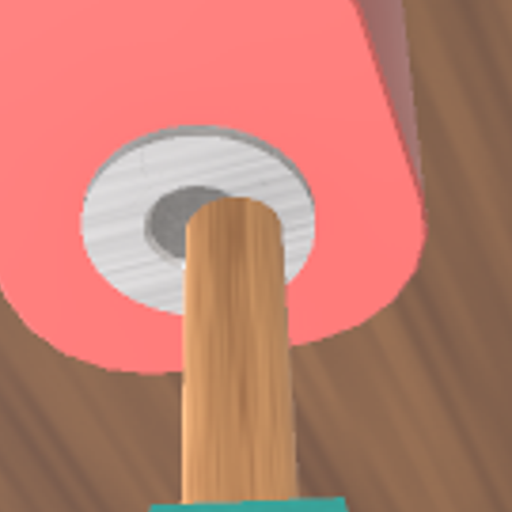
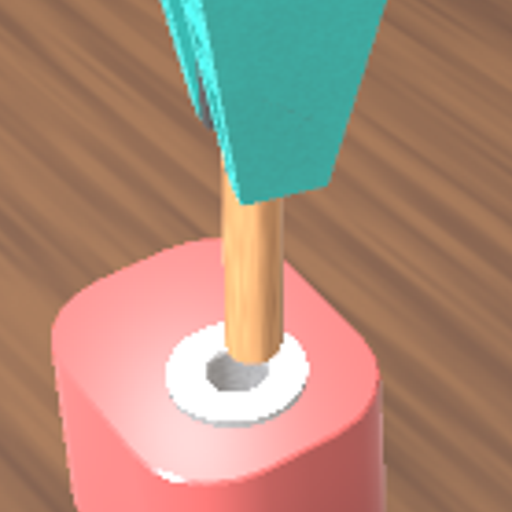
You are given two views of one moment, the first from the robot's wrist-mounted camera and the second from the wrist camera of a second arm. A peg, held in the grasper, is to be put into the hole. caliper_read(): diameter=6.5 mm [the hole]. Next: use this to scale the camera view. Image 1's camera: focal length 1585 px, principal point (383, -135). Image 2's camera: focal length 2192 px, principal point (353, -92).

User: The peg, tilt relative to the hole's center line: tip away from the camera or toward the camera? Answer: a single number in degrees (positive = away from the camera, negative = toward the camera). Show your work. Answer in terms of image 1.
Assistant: If it were straight, the peg would be seen about 41° from end-on
It's seen about 42° from end-on
Its tail end leans 42 - 41 = 1° away from the camera, so its tip points toward the camera
Answer: -1

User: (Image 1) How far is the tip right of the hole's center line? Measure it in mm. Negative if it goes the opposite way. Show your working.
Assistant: Tip at (234, 230), hole at (198, 228)
Gap along the axis ≈ 1.6 mm
Pushed straight in, it lands at (234, 213)
Its miss has a component of 35.0 px right
Scale that way ≈ 15.08 px/mm
Offset = 35.0 / 15.08 = 2.3 mm
Answer: 2.3

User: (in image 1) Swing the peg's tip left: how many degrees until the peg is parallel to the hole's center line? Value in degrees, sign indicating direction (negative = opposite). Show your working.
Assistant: Tip at (234, 230)
10 mm back along its center line: (236, 344)
If it were straight, that would be at (228, 342)
The difference has a component of 7.9 px right
At about 16.7 px/mm, that's 7.9 / 16.7 = 0.5 mm
Its tail end leans asin(0.5 / 10) = 3° that way, so its tip points left
Answer: -3

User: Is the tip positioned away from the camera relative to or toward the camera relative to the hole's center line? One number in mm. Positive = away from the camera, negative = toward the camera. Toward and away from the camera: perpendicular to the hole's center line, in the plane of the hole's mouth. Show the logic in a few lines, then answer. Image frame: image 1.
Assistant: Image 1: tip at (234, 230), hole at (198, 228)
Image 2: tip at (254, 346), hole at (236, 370)
Let g be the gap along the axis, d the offset away from image 1's camera, and s the offset to the right in image 1
s ≈ 2.3 mm
In image 1 it looks 0.0 mm out along the axis: 0.66 g + 0.75 d - 0.01 s = 0.0
In image 2 it looks 2.4 mm out along the axis: 0.72 g - 0.69 d + 0.09 s = 2.4
Solving: g = 1.7 mm, d = -1.4 mm
Answer: -1.4
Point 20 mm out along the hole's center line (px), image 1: (180, 471)
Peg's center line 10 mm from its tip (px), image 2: (253, 278)
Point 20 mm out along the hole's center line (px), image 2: (225, 231)
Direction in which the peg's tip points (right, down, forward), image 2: [-0.02, 0.84, 0.54]
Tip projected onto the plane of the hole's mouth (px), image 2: (254, 357)

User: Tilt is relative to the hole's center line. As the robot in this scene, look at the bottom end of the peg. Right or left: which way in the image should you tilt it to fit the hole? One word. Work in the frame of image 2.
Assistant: right

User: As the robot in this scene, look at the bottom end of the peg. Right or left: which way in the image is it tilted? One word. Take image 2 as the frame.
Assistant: left
